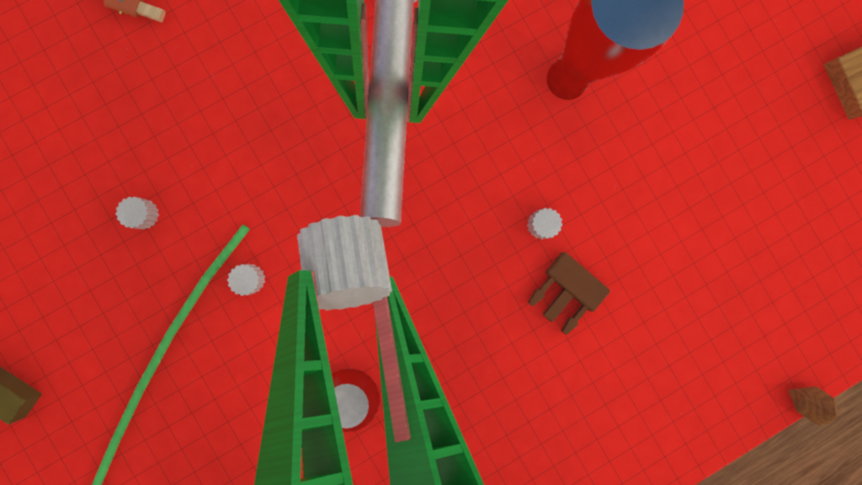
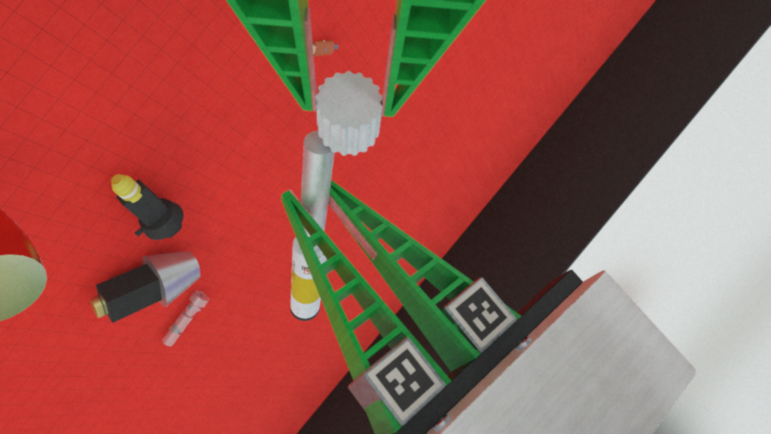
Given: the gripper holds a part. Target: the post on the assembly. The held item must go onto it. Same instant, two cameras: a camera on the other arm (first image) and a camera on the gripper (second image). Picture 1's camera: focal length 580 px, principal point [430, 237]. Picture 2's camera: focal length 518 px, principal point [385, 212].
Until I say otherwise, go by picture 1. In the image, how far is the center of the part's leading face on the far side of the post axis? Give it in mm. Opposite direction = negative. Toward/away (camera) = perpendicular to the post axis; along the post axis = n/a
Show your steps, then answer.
Picture 1: leading end at [339, 231], post at [380, 222]
Picture 2: leading end at [348, 128], post at [319, 142]
Let g be the gap along the axis, d the offset away from picture 1's camera, and s the offset to the right in picture 1
s ≈ -8.4 mm
In picture 1 it looks 2.5 mm out along the axis: 0.97 g + 0.22 d + 0.01 s = 2.5
In picture 2 it looks 7.7 mm across the axis (right is positive): -0.61 d - 0.79 s = 7.7
Solving: g = 3.1 mm, d = -1.7 mm
Answer: -1.7

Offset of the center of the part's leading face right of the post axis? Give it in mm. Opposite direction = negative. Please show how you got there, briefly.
Leading end at [339, 231], post at [380, 222]
Gap along the axis ≈ 3.0 mm
Pushed straight on, it lands at [340, 217]
Its miss has a component of 39.7 px left
Scale that way ≈ 4.71 px/mm
Offset = 39.7 / 4.71 = 8.4 mm
Answer: -8.4

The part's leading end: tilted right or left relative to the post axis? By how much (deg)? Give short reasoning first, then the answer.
Leading end at [339, 231]
10 mm back along its center line: [346, 276]
If it were straight, that would be at [335, 278]
The difference has a component of 10.4 px right
At about 4.9 px/mm, that's 10.4 / 4.9 = 2.1 mm
Its tail end leans asin(2.1 / 10) = 12° that way, so its leading end points left
Answer: 12 degrees left

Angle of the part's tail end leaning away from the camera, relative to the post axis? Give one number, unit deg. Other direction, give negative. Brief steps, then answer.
Leading end at [339, 231]
10 mm back along its center line: [346, 276]
If it were straight, that would be at [335, 278]
The difference has a component of 0.9 px towards the camera
At about 0.63 px/mm, that's 0.9 / 0.63 = 1.4 mm
Its tail end leans asin(1.4 / 10) = 8° that way, so its leading end points away from the camera
Answer: -8

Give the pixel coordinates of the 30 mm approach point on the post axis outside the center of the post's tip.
[370, 364]

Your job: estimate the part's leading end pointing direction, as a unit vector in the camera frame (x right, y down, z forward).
[-0.18, -0.93, 0.31]

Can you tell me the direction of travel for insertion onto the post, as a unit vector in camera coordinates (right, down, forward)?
[0.05, -0.98, 0.20]

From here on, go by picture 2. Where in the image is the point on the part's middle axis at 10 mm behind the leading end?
[349, 109]

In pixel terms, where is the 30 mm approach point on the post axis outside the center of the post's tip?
[327, 57]

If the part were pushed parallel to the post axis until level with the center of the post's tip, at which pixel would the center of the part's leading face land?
[347, 135]
